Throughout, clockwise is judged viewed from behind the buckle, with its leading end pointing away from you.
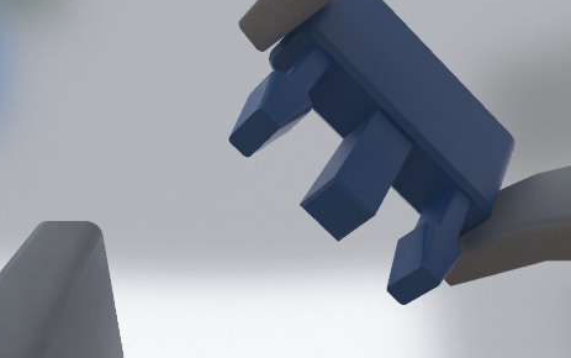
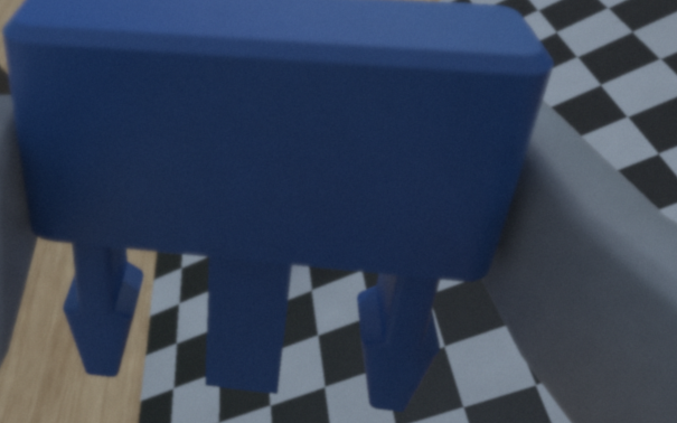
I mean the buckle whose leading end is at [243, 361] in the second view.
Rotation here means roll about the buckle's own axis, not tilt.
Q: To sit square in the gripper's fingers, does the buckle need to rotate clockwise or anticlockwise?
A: Anticlockwise
